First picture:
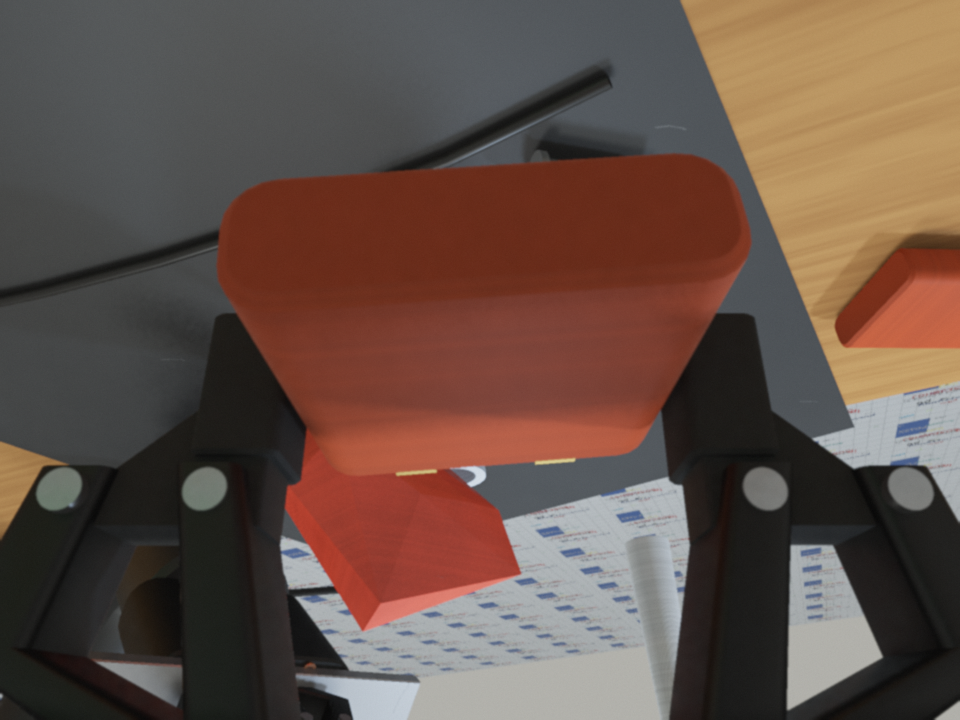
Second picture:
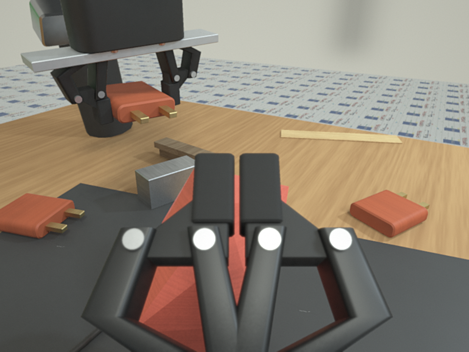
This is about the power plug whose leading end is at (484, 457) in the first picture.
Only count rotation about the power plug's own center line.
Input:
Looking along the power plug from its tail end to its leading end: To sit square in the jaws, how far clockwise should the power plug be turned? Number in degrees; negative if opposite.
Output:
5
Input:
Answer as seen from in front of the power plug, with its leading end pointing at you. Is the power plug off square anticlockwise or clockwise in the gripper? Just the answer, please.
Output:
clockwise
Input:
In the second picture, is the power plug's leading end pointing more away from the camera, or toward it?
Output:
toward
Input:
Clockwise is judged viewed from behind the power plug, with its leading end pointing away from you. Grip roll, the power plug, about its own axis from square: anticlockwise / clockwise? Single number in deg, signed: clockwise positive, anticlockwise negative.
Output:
-5
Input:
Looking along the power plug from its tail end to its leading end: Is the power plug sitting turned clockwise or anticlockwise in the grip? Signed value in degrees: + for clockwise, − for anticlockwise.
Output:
-5
